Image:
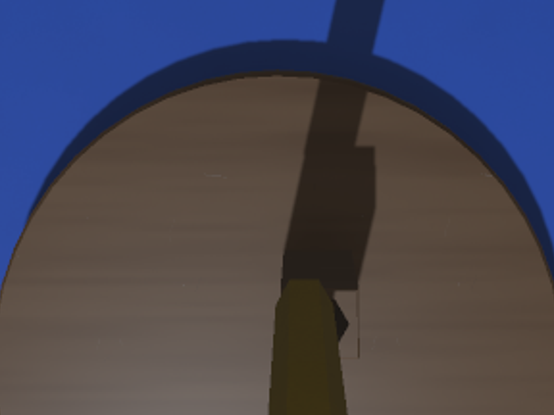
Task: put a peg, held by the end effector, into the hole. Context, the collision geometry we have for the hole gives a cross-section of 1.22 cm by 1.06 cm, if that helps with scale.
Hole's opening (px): [319, 324]
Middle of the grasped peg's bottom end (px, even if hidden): [304, 303]
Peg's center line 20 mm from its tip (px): [305, 342]
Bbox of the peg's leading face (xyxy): [280, 281, 327, 325]
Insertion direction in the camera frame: [0.00, 0.01, 1.00]
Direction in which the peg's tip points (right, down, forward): [-0.01, 0.03, 1.00]
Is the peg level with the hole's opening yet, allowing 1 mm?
Yes
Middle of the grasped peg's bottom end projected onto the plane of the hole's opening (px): [304, 302]
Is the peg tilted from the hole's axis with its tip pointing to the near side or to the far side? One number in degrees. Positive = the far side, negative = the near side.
1
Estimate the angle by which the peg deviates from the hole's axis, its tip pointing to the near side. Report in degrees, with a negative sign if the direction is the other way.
-1
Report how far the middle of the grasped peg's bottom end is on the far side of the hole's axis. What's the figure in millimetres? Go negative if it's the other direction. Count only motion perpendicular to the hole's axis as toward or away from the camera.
-4
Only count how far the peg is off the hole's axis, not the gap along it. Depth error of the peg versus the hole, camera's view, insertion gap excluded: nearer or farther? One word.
nearer
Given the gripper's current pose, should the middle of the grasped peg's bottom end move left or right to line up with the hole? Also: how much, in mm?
3 mm right
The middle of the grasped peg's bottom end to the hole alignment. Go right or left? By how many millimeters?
3 mm right
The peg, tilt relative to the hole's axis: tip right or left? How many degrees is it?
1° left
